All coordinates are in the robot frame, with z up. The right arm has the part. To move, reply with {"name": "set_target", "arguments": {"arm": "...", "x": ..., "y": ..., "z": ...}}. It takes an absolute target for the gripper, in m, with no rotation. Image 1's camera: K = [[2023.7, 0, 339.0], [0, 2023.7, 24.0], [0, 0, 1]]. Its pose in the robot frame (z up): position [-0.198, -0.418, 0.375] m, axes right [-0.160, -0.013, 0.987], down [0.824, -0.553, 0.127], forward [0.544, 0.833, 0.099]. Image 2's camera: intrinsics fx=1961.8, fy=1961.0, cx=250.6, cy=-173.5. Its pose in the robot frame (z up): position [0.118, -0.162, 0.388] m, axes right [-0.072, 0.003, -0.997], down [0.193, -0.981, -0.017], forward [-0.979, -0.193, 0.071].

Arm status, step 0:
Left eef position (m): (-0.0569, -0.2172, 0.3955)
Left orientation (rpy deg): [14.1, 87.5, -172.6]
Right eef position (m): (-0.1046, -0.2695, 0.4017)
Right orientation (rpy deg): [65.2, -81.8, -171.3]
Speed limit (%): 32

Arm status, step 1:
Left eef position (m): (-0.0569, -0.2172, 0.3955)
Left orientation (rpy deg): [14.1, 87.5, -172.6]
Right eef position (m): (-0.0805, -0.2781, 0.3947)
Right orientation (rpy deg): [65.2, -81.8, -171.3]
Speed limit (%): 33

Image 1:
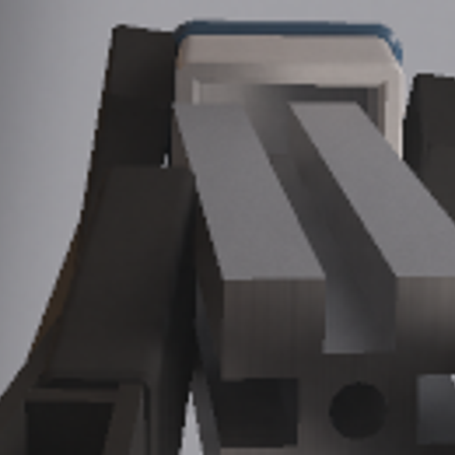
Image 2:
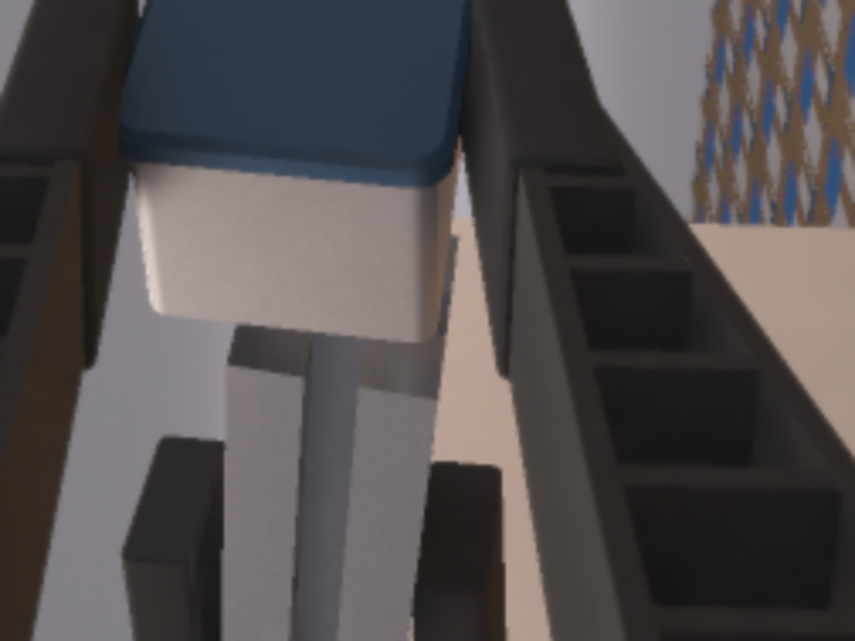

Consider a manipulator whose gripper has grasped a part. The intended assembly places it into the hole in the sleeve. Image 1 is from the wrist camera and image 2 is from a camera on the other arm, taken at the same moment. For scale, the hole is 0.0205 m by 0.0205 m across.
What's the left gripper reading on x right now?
-0.0569
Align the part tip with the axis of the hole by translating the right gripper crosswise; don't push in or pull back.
{"name": "set_target", "arguments": {"arm": "right", "x": -0.0809, "y": -0.2780, "z": 0.3976}}
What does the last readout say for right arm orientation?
[65.2, -81.8, -171.3]
